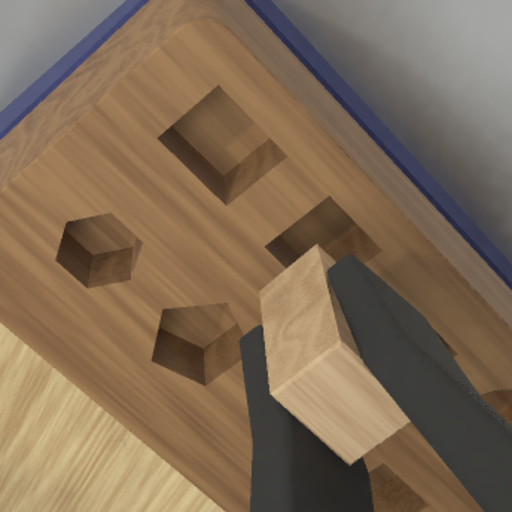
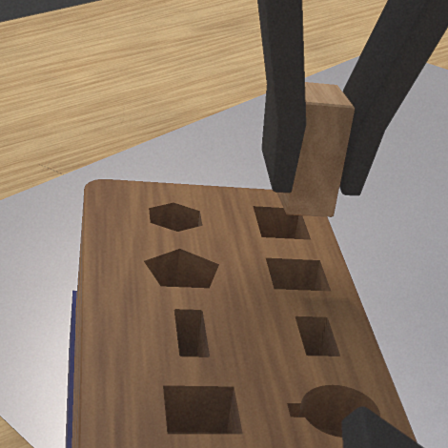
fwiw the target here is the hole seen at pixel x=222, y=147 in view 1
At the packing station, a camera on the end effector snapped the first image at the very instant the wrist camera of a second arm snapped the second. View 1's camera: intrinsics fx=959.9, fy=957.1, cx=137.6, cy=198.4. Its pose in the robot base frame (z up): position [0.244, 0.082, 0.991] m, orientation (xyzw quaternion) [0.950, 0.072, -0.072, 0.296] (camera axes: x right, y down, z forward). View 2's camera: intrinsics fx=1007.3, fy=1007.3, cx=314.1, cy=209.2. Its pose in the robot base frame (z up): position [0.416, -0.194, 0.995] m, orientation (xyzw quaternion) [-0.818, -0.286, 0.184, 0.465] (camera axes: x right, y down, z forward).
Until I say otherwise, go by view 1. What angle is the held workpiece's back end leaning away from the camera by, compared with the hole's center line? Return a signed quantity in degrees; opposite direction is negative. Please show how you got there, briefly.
Tip at (321, 298)
30 mm back along its center line: (344, 403)
If it were straight, that would be at (350, 412)
The difference has a component of 9.7 px toward the camera
At about 5.75 px/mm, that's 9.7 / 5.75 = 1.7 mm
Its back end leans asin(1.7 / 30) = 3° that way, so its tip points away from the camera
Answer: -3

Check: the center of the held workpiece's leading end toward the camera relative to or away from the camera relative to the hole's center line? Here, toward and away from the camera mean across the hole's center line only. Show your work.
View 1: tip at (321, 298), hole at (222, 147)
View 2: tip at (302, 202), hole at (281, 222)
Let g be the gap along the axis, d the offset away from view 1's camera, and s the offset to the right in view 1
s ≈ 11.5 mm
In view 1 it looks 27.1 mm out along the axis: 0.39 g + 0.92 d - 0.08 s = 27.1
In view 2 it looks 6.1 mm out along the axis: 0.88 g - 0.46 d - 0.14 s = 6.1
Solving: g = 20.2 mm, d = 21.9 mm
Answer: Away

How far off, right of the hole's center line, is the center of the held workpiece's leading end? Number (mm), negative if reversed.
+11.5

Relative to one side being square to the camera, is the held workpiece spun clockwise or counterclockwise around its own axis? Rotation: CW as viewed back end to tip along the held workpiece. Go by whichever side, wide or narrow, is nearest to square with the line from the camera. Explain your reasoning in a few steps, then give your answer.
Across its tip, its midline runs from (294, 319) to (348, 276)
Square to the camera, that would run from (286, 305) to (356, 291)
So it's rolled about 30° counterclockwise
Answer: Counterclockwise

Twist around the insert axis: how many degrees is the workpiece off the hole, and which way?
2°, counterclockwise

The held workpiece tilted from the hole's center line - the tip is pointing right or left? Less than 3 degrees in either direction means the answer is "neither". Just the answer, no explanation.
neither

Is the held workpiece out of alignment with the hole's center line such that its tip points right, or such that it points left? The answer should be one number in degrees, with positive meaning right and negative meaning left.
+1
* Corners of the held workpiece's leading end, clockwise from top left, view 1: (263, 289), (316, 246), (379, 307), (325, 348)
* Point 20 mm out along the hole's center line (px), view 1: (228, 195)
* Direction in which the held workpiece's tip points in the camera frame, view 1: [0.07, -0.39, 0.92]
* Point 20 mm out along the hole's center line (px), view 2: (292, 162)
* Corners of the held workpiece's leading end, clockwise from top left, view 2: (275, 189), (317, 191), (331, 217), (287, 214)
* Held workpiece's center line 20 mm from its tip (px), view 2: (315, 132)
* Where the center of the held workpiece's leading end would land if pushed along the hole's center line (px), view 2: (291, 267)
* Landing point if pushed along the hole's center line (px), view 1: (306, 241)
